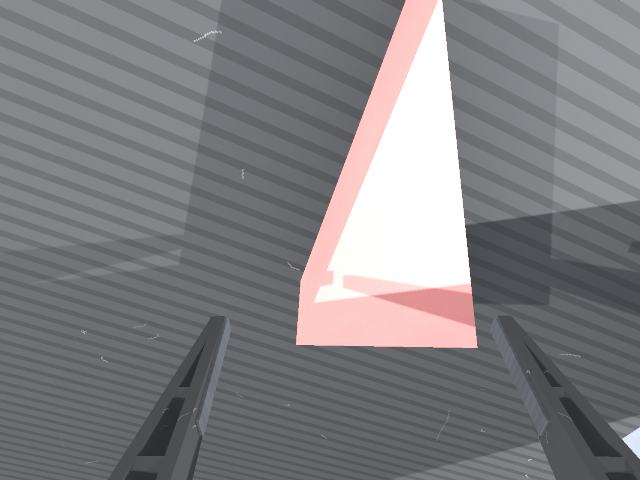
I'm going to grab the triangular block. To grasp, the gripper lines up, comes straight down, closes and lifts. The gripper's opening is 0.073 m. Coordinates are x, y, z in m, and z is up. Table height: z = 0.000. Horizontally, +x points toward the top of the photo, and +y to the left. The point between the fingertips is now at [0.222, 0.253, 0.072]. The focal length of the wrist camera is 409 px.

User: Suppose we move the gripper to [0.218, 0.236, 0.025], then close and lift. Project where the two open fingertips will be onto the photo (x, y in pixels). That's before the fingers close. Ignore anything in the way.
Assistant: [298, 242] and [491, 241]

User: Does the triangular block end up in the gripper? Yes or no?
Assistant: Yes

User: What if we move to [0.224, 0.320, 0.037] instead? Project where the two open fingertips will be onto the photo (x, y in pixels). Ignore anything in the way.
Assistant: [54, 246] and [264, 245]

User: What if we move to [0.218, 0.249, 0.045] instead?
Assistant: [257, 274] and [472, 273]

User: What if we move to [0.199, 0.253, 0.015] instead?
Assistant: [261, 266] and [433, 265]

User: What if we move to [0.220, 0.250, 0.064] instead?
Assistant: [244, 308] and [490, 307]

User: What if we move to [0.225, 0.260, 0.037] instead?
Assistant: [226, 242] and [438, 242]
